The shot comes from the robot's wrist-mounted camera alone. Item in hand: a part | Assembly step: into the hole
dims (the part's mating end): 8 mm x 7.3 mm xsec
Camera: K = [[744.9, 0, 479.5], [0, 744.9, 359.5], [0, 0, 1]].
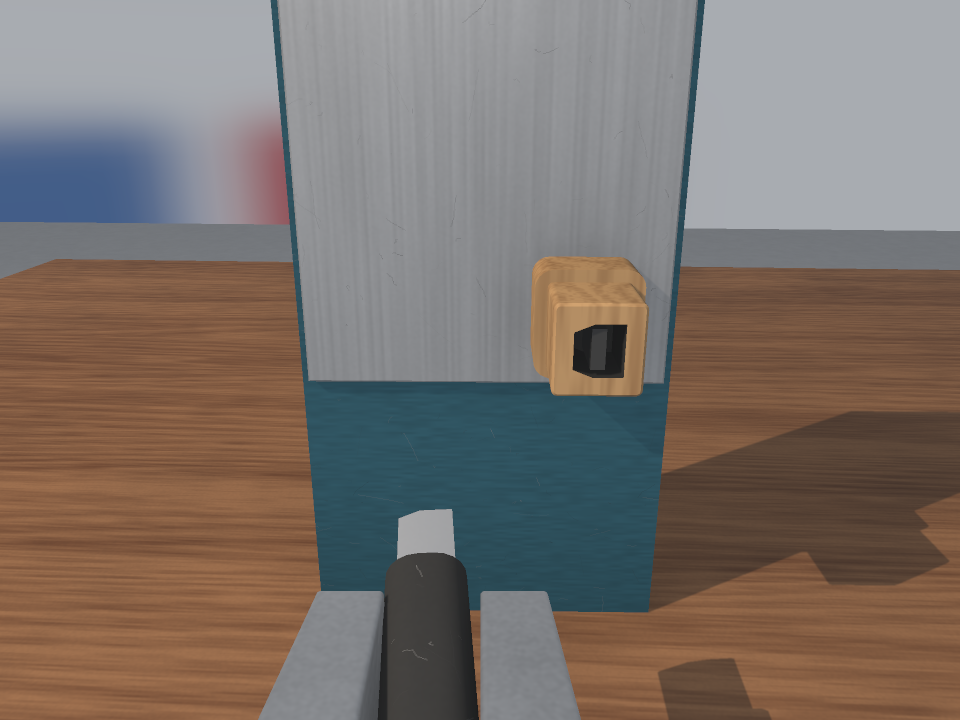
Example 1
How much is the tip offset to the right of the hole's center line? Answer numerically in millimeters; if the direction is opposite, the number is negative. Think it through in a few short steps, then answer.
Tip at (426, 532), hole at (599, 351)
Gap along the axis ≈ 14.9 mm
Pushed straight in, it lands at (434, 479)
Its miss has a component of 173.2 px to the left
Scale that way ≈ 6.58 px/mm
Offset = 173.2 / 6.58 = 26.3 mm
Final answer: -26.3

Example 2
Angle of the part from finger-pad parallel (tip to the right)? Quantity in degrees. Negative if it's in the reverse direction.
-4

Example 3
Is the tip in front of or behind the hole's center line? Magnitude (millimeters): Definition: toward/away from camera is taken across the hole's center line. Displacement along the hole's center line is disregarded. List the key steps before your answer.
Tip at (426, 532), hole at (599, 351)
Gap along the axis ≈ 14.9 mm
Pushed straight in, it lands at (434, 479)
Its miss has a component of 117.3 px away from the viewer
Scale that way ≈ 6.02 px/mm
Offset = 117.3 / 6.02 = 19.5 mm
Final answer: 19.5 mm behind

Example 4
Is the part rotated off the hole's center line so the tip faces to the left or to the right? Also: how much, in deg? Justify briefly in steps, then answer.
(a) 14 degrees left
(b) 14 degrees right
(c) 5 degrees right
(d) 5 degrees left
Tip at (426, 532)
20 mm back along its center line: (427, 646)
If it were straight, that would be at (411, 630)
The difference has a component of 14.2 px to the right
At about 8.75 px/mm, that's 14.2 / 8.75 = 1.6 mm
Its back end leans asin(1.6 / 20) = 5° that way, so its tip points to the left
Final answer: d

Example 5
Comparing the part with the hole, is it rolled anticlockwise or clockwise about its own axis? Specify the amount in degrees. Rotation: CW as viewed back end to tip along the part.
0 degrees

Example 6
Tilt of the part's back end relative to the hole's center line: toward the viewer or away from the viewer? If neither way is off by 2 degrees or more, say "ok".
away

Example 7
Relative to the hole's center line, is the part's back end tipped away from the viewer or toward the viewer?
away

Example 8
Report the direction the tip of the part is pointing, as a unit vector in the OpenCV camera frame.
[-0.07, -0.45, 0.89]

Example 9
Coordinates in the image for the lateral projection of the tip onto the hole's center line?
(615, 389)
